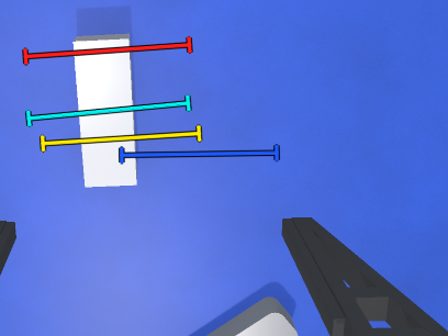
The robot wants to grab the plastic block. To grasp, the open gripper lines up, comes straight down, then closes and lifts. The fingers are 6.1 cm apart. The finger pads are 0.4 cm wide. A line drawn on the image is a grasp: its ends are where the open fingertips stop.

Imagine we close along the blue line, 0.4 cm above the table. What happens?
A finger hits the plastic block on the way in.
